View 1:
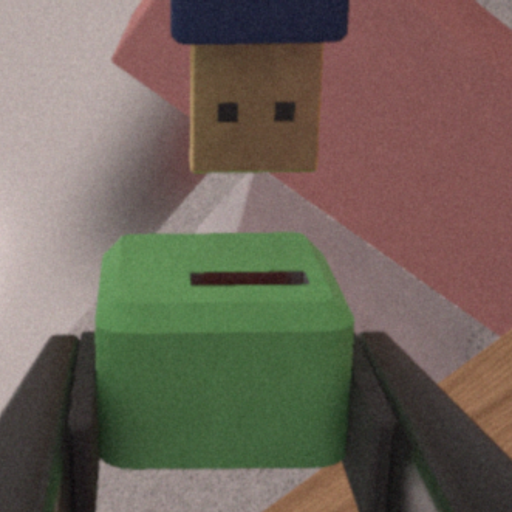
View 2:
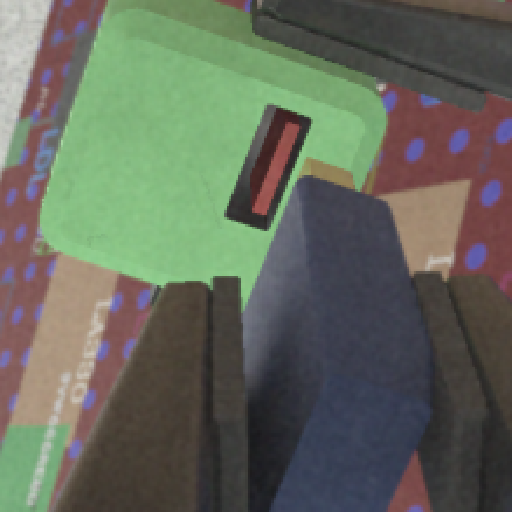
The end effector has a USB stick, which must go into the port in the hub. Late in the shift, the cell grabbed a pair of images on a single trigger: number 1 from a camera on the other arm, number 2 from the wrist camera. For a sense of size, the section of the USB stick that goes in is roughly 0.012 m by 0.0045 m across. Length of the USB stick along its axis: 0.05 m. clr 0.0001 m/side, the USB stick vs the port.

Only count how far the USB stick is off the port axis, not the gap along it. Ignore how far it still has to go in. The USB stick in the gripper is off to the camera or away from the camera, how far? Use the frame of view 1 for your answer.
To the camera, 3.3 mm.

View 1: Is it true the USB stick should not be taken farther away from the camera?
No
